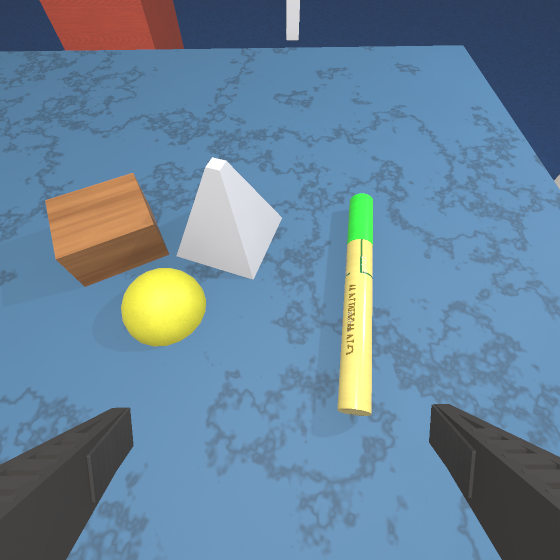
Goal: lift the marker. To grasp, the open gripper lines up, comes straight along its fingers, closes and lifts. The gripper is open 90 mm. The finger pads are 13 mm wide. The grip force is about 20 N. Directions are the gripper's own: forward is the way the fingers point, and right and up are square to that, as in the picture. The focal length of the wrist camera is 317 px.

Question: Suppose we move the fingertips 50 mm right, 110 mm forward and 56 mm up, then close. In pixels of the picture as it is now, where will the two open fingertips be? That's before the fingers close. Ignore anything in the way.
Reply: [286, 234] and [432, 232]

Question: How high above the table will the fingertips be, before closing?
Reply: 18 mm

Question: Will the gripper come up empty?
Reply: Yes.
